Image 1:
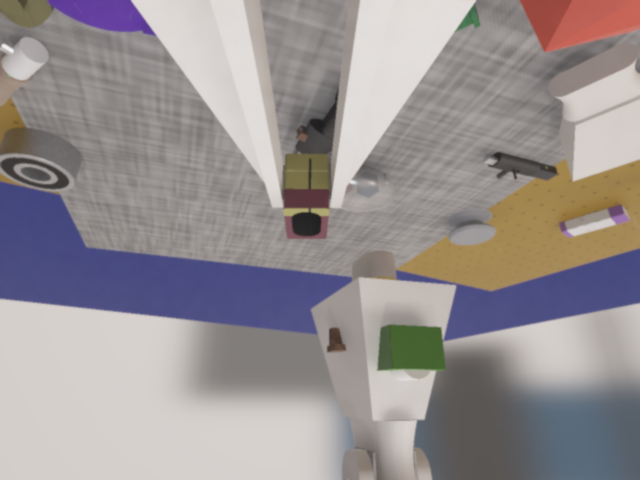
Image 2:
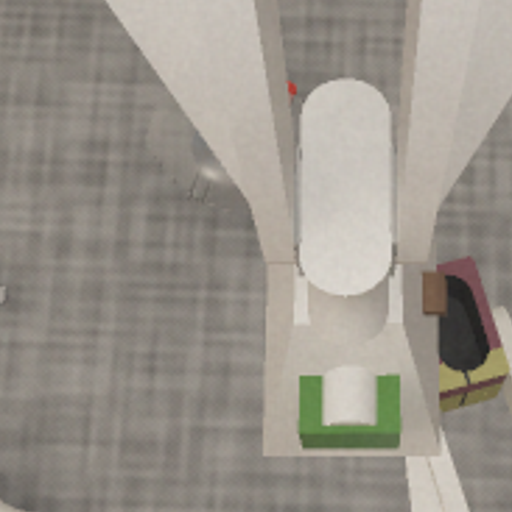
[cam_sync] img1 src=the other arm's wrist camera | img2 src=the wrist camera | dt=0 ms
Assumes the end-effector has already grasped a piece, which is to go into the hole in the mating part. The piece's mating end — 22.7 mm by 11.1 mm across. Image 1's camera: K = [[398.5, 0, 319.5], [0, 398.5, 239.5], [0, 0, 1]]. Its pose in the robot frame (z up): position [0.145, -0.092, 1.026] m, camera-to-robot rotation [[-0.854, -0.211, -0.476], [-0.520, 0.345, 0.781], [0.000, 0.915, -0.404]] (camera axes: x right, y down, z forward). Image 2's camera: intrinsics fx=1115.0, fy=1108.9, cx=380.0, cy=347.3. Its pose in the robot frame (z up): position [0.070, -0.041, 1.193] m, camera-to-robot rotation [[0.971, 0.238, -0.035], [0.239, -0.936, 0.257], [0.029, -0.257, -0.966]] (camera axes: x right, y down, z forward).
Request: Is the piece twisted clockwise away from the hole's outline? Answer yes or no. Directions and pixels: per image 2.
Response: Yes
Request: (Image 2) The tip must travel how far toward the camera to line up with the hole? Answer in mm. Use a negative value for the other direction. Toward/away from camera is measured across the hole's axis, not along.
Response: -14.0
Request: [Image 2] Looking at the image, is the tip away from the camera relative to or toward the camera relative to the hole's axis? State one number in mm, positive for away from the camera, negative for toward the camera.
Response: -14.0
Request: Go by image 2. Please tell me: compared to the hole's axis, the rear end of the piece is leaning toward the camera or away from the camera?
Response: away
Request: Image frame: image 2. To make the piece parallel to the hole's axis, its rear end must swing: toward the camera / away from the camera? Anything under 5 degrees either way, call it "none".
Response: none
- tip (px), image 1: (372, 259)
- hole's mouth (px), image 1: (306, 225)
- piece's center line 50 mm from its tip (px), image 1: (379, 405)
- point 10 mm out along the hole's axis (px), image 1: (306, 248)
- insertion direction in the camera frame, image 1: [0.00, -0.92, 0.39]
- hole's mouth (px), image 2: (455, 322)
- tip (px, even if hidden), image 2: (353, 349)
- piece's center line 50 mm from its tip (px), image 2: (348, 255)
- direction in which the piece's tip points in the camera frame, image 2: [-0.01, 0.31, 0.95]
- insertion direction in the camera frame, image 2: [-0.02, 0.27, 0.96]
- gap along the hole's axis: 15.9 mm
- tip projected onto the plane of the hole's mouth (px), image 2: (353, 369)
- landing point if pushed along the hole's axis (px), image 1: (370, 220)
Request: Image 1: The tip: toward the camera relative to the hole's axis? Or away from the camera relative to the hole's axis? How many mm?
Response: toward, 2.3 mm
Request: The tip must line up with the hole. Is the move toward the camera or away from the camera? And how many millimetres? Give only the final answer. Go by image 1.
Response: away, 2.3 mm
